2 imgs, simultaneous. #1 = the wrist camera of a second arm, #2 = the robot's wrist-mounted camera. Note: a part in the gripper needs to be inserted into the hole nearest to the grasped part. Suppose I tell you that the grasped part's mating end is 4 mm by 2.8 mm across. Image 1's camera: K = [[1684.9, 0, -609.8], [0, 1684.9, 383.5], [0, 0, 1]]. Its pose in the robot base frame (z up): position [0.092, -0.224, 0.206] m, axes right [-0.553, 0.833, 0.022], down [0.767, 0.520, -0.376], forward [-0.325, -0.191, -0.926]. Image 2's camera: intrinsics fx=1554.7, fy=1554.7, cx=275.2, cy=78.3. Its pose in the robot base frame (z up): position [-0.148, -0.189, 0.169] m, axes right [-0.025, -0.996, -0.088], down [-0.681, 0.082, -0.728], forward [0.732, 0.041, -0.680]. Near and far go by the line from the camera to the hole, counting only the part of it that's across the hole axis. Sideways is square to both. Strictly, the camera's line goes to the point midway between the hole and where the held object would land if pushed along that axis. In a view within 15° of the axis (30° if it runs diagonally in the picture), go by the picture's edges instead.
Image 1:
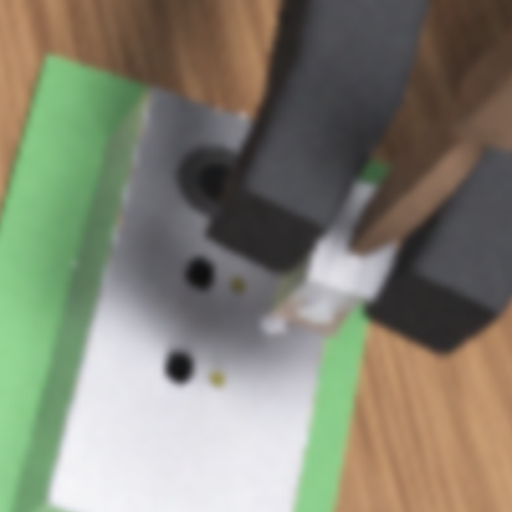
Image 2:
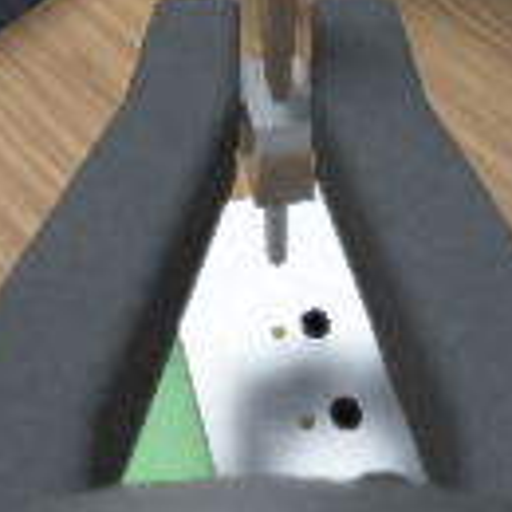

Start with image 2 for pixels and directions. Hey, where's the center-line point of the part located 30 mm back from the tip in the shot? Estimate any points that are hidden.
(276, 42)

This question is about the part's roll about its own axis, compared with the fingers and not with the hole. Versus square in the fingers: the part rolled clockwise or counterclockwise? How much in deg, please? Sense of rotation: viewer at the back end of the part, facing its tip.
Hard to tell from this view: probably between 3 deg clockwise and 32 deg counterclockwise. I'd look again from closer, or from another side.

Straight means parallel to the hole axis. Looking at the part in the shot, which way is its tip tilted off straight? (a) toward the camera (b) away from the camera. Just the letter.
a

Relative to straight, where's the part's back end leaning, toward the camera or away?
It's leaning away from the camera.

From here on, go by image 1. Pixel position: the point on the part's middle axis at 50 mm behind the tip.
(485, 116)

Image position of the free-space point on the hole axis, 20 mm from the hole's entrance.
(260, 298)

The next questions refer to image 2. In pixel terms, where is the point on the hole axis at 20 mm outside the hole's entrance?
(303, 213)

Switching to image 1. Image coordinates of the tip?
(273, 321)

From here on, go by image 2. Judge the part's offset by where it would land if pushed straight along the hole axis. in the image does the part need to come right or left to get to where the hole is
right

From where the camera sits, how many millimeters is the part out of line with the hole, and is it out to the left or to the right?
3.6 mm, to the left

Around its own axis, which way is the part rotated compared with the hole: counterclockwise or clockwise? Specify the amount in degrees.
Can't tell exactly from this view: somewhere between 33 deg clockwise and 3 deg counterclockwise. A closer look or another angle would help.

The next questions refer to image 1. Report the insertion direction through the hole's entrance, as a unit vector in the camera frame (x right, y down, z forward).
[-0.02, 0.38, 0.93]

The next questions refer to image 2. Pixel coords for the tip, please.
(276, 258)

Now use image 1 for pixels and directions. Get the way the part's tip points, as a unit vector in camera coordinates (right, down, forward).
[0.12, 0.32, 0.94]

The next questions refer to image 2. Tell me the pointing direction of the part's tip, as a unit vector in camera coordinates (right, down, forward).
[0.00, 0.81, 0.58]

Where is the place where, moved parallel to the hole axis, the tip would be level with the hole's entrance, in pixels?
(287, 337)

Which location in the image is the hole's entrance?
(315, 323)

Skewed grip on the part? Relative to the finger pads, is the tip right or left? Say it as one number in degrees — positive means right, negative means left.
0

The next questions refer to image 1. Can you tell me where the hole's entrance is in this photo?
(179, 367)

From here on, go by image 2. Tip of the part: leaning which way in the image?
Left

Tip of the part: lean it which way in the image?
Right

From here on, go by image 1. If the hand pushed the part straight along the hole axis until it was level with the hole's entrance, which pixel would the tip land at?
(212, 370)

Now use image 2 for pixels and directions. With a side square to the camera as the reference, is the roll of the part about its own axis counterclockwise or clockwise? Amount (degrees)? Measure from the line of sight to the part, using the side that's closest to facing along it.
Unclear from this view: somewhere between 13 deg clockwise and 22 deg counterclockwise. I'd look again from closer, or from another side.
